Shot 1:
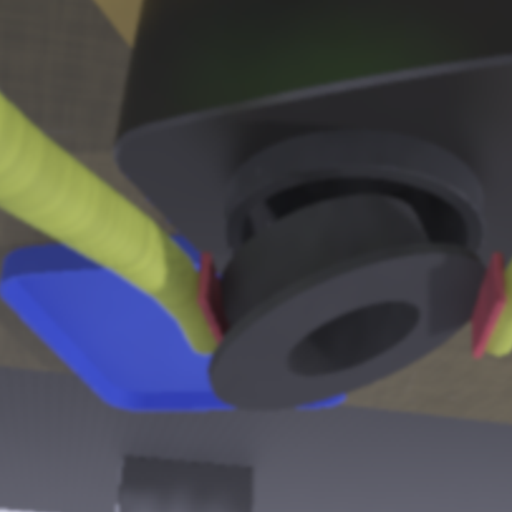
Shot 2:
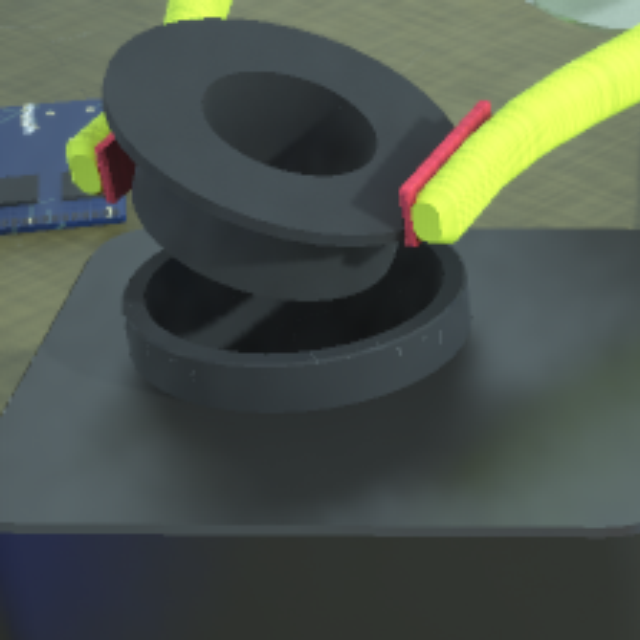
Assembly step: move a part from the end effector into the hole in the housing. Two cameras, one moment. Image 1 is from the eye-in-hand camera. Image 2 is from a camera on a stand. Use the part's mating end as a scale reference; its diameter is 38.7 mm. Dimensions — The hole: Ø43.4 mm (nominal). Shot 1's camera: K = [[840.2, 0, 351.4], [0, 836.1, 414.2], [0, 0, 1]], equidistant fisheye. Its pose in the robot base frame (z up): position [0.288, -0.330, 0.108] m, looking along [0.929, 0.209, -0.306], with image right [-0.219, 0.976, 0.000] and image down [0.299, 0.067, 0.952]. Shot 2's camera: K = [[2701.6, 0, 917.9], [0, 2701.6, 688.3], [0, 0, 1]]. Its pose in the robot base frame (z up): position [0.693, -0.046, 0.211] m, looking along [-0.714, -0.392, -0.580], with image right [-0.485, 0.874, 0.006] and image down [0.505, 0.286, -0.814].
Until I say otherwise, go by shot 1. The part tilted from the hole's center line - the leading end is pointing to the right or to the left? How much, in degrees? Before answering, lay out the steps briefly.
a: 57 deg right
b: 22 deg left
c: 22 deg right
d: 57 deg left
Leading end at [319, 261]
10 mm back along its center line: [339, 306]
If it were straight, that would be at [318, 310]
The difference has a component of 20.9 px to the right
At about 5.66 px/mm, that's 20.9 / 5.66 = 3.7 mm
Its tail end leans asin(3.7 / 10) = 22° that way, so its leading end points to the left
Answer: b
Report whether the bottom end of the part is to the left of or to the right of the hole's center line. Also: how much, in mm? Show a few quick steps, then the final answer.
Leading end at [319, 261], hole at [354, 240]
Gap along the axis ≈ 7.3 mm
Pushed straight in, it lands at [320, 227]
Its miss has a component of 34.5 px to the left
Scale that way ≈ 5.33 px/mm
Offset = 34.5 / 5.33 = 6.5 mm
Answer: 6.5 mm left
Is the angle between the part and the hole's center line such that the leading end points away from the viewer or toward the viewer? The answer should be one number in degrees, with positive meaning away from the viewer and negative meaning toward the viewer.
1
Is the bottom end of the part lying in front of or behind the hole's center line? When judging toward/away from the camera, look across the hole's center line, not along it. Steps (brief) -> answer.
Shot 1: leading end at [319, 261], hole at [354, 240]
Shot 2: leading end at [265, 218], hole at [295, 283]
Let g be the gap along the axis, d the offset away from shot 1's camera, and s the offset to the right in shot 1
s ≈ -6.5 mm
In shot 1 it looks 3.8 mm out along the axis: 0.87 g + 0.5 d + 0.01 s = 3.8
In shot 2 it looks 9.8 mm out along the axis: 0.9 g - 0.38 d - 0.23 s = 9.8
Solving: g = 7.2 mm, d = -4.8 mm
Answer: in front
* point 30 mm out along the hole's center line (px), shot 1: [354, 387]
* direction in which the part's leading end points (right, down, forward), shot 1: [-0.37, -0.88, 0.29]
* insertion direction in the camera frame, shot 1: [0.00, -0.95, 0.31]
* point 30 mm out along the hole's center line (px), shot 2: [268, 90]
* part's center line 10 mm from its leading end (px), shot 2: [280, 162]
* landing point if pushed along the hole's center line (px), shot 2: [271, 262]
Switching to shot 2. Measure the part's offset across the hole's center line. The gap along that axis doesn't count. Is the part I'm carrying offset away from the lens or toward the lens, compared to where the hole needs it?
It's offset away from the lens.
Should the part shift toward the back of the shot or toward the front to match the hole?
Toward the front
